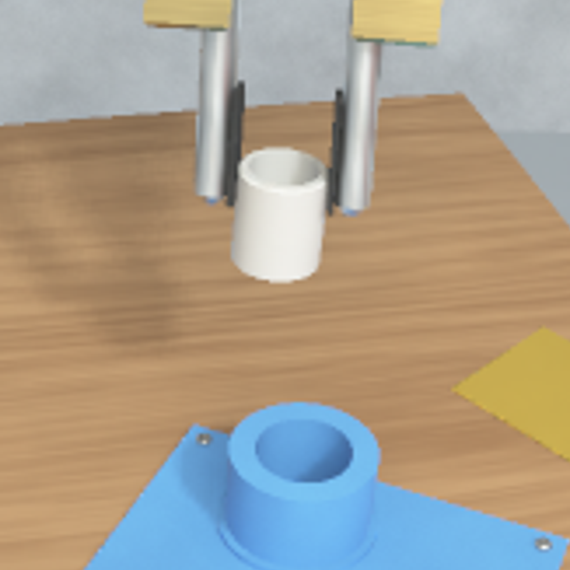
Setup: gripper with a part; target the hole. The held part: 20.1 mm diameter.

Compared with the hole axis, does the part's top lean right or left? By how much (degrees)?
right, 2°
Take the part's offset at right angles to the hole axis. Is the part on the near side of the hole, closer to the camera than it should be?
No
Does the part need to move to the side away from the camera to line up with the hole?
No
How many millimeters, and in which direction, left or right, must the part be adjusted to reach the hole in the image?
10 mm, right
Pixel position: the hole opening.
(304, 450)
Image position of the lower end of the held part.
(275, 256)
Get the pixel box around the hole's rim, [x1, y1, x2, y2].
[255, 419, 353, 483]
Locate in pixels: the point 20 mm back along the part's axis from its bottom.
(283, 179)
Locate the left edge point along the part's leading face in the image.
(230, 252)
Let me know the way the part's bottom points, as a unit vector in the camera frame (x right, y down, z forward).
[-0.03, 0.83, 0.55]
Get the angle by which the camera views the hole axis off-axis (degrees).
49°
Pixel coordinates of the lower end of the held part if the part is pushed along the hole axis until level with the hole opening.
(267, 384)
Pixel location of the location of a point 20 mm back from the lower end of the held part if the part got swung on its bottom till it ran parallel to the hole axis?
(279, 179)
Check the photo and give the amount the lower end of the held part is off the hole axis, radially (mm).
25 mm
